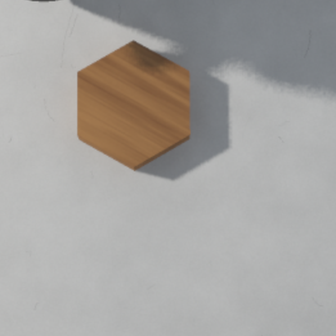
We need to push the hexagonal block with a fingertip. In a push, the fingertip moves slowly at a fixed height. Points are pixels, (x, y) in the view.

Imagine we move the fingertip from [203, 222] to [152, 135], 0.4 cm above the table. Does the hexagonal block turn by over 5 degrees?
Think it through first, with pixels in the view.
In the view, it goes mostly up.
The center of mass is at [134, 105].
The push's line passes through the center of mass.
Pushing up, through the center of mass, slides it with almost no turn.
Answer: No.
